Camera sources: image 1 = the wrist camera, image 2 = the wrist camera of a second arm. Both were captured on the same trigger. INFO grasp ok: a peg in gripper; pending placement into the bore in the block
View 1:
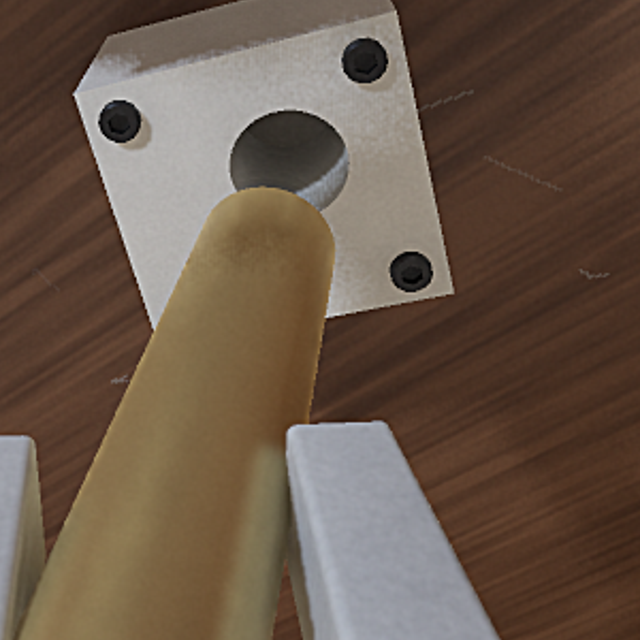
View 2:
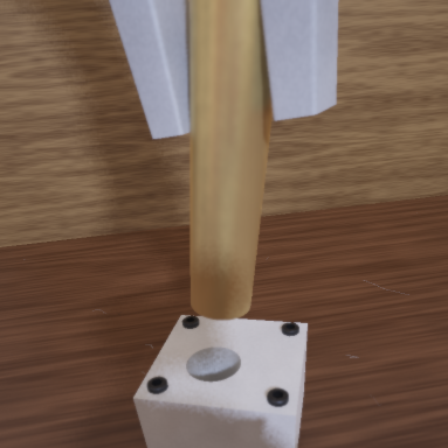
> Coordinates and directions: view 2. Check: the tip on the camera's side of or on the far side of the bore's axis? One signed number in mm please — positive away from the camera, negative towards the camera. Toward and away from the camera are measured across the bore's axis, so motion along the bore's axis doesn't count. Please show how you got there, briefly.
View 2: tip at [220, 302], bore at [213, 363]
View 1: tip at [266, 248], bore at [288, 166]
Let g be the gap along the axis, d the offset away from view 2's camera, and s the offset to the right in view 2
s ≈ 4.0 mm
In view 2 it looks 16.9 mm out along the axis: 0.78 g + 0.62 d - 0.01 s = 16.9
In view 1 it looks 10.2 mm out along the axis: 0.38 g + 0.82 d + 0.43 s = 10.2
Solving: g = 21.4 mm, d = 0.4 mm
=> 0.4

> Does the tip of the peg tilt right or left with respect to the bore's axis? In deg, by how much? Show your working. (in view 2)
Tip at [220, 302]
50 mm back along its center line: [232, 98]
If it were straight, that would be at [201, 95]
The difference has a component of 29.3 px right
At about 4.85 px/mm, that's 29.3 / 4.85 = 6.0 mm
Its rear end leans asin(6.0 / 50) = 7° that way, so its tip points left
=> Left, 7°

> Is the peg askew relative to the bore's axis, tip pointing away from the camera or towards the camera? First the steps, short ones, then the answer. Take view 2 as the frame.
If it were straight, the peg would be seen about 60° from end-on
It's seen about 56° from end-on
Its rear end leans 60 - 56 = 4° towards the camera, so its tip points away from the camera
=> Away
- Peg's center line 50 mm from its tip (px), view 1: [177, 536]
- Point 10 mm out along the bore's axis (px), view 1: [290, 194]
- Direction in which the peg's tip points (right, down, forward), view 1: [0.26, -0.39, 0.89]
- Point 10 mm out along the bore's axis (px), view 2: [210, 337]
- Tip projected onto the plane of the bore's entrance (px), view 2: [226, 361]
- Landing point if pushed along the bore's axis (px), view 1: [266, 181]

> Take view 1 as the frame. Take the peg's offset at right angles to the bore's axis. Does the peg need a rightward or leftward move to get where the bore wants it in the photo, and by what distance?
Rightward, 3.3 mm

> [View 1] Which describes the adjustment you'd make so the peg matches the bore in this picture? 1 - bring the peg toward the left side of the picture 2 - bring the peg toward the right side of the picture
2
